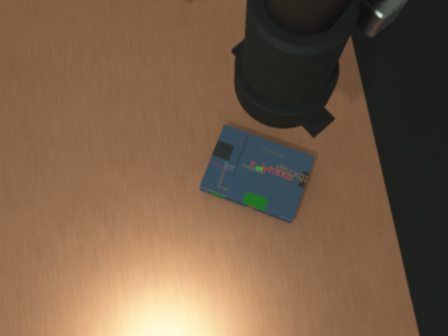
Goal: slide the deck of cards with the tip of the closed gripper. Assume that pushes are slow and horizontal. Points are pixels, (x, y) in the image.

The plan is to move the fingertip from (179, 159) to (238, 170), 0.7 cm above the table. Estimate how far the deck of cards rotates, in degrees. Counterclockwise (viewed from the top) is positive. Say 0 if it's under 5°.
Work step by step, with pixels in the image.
In the image, it goes mostly right.
The center of mass is at (257, 173).
The push's line passes through the center of mass.
Pushing right, through the center of mass, slides it with almost no turn.
Answer: 0
